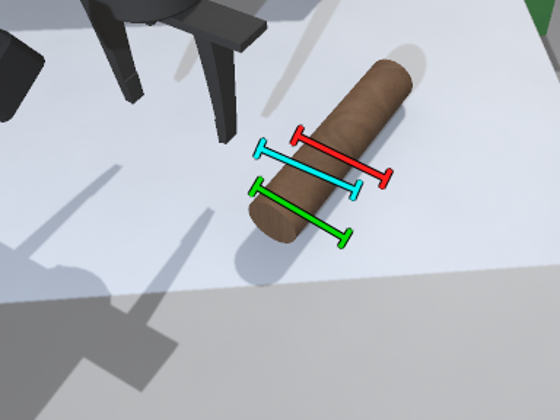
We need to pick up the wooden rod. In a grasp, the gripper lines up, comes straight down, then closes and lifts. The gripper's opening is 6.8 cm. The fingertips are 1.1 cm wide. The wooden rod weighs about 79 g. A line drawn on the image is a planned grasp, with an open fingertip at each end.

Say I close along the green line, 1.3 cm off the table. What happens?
It's held firmly, and lifts cleanly.
